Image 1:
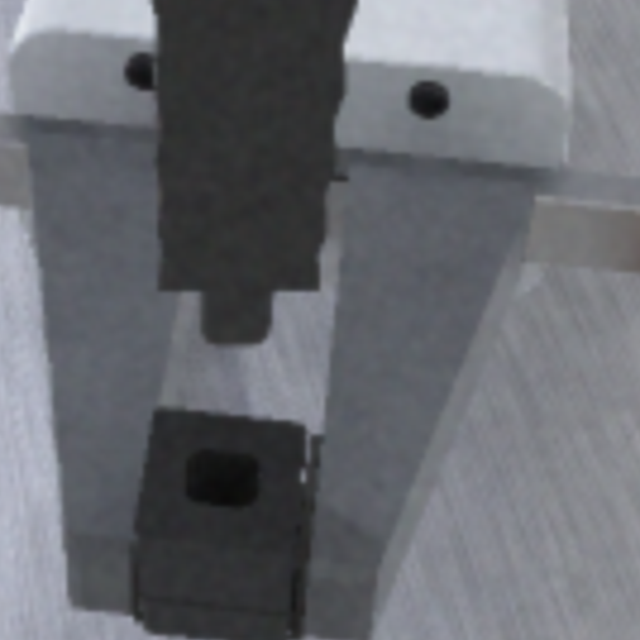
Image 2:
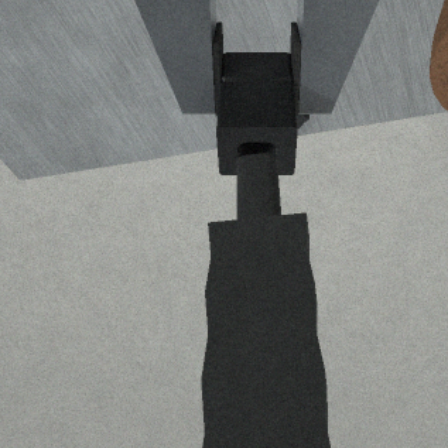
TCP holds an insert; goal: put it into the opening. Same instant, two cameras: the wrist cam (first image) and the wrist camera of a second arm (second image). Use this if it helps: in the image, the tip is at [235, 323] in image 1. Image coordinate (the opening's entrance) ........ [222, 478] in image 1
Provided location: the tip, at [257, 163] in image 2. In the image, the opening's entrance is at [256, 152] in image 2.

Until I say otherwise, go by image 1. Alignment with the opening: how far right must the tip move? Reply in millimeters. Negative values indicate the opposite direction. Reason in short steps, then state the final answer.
Tip at [235, 323], opening at [222, 478]
Gap along the axis ≈ 11.2 mm
Pushed straight in, it lands at [235, 384]
Its miss has a component of 13.9 px right
Scale that way ≈ 10.9 px/mm
Offset = 13.9 / 10.9 = 1.3 mm
So: -1.3
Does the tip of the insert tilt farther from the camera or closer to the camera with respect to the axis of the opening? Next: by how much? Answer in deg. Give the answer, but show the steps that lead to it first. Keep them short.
Tip at [235, 323]
30 mm back along its center line: [245, 140]
If it were straight, that would be at [235, 120]
The difference has a component of 19.6 px closer to the camera
At about 10.72 px/mm, that's 19.6 / 10.72 = 1.8 mm
Its back end leans asin(1.8 / 30) = 3° that way, so its tip points farther from the camera
So: farther, 3 deg
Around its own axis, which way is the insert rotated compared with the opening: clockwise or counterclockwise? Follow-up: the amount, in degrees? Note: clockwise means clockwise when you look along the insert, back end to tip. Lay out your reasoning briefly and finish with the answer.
Across its tip, its midline runs from [200, 323] to [270, 323]
Matched to the opening, that would run from [200, 319] to [270, 327]
So it's rolled about 8° counterclockwise
So: counterclockwise, 8 deg
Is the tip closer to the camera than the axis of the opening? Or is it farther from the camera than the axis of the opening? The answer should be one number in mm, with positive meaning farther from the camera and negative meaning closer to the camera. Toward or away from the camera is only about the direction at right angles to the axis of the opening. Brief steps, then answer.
Image 1: tip at [235, 323], opening at [222, 478]
Image 2: tip at [257, 163], opening at [256, 152]
Let g be the gap along the axis, d the offset away from image 1's camera, and s the offset to the right in image 1
s ≈ 1.3 mm
In image 1 it looks 13.2 mm out along the axis: 0.43 g + 0.9 d - 0.01 s = 13.2
In image 2 it looks 1.6 mm out along the axis: 0.72 g - 0.69 d - 0.09 s = 1.6
Solving: g = 11.3 mm, d = 9.3 mm
So: 9.3
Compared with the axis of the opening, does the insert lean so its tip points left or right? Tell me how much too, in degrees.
left, 1 deg
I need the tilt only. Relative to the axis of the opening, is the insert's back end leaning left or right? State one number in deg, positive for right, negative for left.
1
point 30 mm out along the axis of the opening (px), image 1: [219, 305]
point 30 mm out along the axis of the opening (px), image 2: [256, 308]
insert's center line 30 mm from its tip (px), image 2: [265, 369]
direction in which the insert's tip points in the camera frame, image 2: [-0.03, -0.70, 0.71]
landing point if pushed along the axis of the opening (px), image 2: [257, 114]
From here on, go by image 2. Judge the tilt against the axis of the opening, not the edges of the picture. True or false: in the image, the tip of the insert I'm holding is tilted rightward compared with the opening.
False
